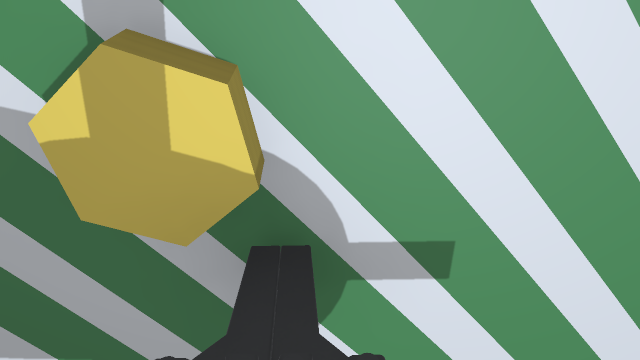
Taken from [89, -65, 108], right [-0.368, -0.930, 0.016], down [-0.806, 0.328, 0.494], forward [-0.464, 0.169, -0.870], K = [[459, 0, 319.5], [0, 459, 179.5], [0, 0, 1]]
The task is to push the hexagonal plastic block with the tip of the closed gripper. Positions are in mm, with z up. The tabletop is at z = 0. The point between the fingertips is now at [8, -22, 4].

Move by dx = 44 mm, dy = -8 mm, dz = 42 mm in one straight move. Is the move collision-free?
Yes.
